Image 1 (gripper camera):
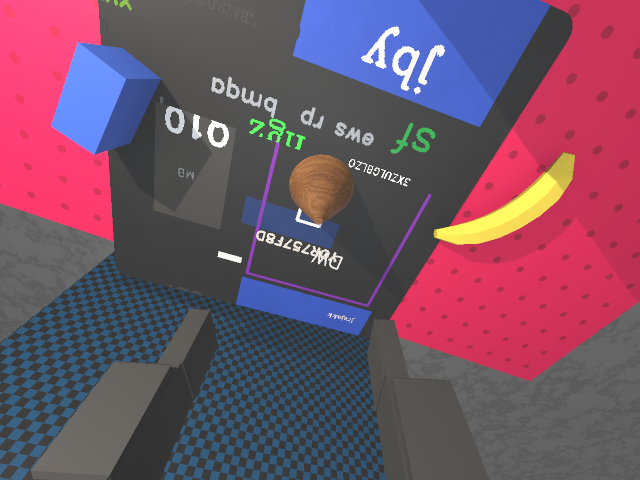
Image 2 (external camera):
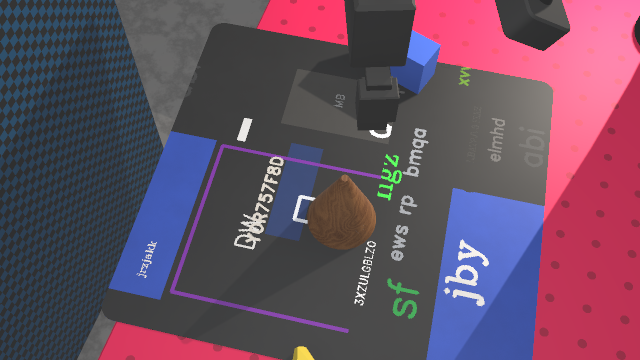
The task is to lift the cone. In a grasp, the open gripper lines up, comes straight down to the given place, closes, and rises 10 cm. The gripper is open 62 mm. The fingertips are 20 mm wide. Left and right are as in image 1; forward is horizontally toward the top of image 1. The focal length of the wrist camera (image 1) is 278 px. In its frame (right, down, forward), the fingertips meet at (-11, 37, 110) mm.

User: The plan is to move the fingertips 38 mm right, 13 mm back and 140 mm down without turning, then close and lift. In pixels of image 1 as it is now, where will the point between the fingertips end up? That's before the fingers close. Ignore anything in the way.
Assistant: (357, 214)

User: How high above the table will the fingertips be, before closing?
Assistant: 61 mm

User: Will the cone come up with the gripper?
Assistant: No.
